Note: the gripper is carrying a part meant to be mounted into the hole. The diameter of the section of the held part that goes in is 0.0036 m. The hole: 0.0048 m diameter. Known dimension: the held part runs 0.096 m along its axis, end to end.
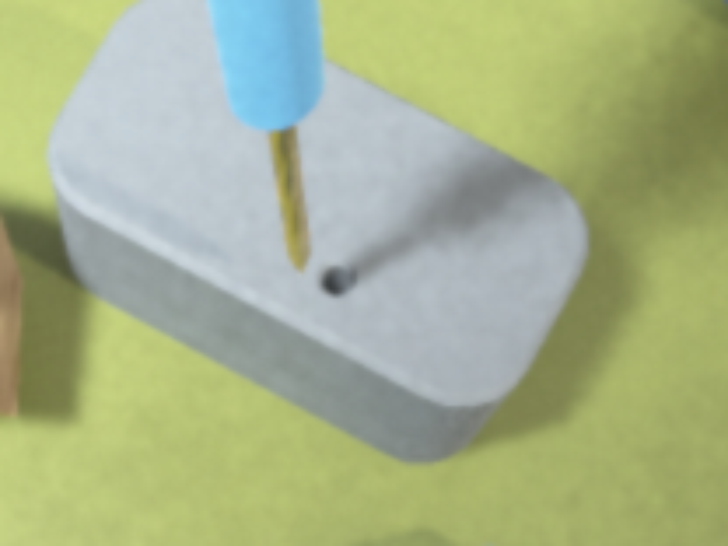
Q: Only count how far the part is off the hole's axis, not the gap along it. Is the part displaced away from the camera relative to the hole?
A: No

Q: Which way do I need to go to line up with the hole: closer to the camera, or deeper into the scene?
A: Deeper into the scene.

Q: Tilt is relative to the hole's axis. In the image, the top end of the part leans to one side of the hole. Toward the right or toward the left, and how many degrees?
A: Toward the left, 11.3°

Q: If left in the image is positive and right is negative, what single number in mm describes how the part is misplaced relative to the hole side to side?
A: +5 mm

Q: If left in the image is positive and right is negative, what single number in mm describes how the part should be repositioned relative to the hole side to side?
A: -5 mm
